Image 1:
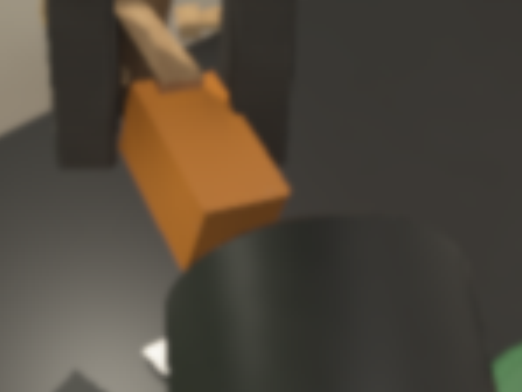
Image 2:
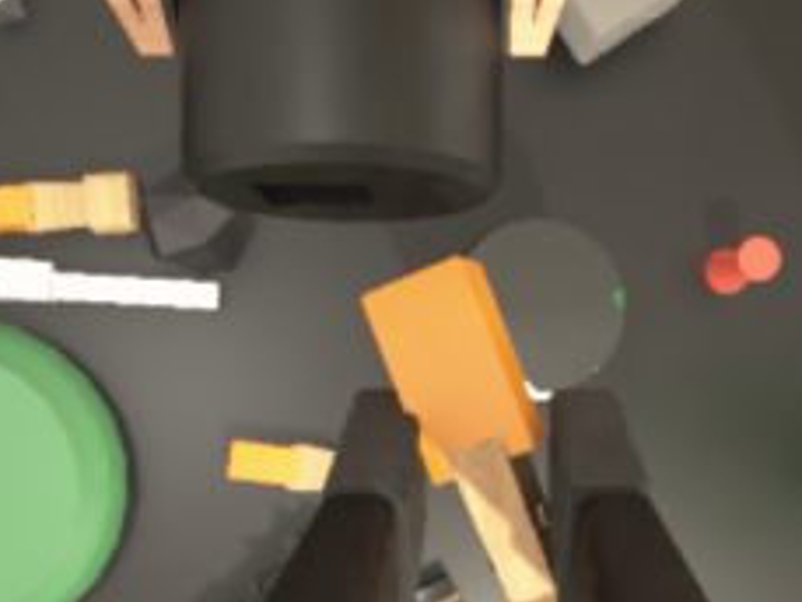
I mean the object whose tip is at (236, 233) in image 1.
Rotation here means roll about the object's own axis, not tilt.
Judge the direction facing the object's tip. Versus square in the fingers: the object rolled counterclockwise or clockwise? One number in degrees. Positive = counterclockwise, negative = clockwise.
-11
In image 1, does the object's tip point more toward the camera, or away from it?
toward
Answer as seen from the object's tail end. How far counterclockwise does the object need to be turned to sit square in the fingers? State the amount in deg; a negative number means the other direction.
-11
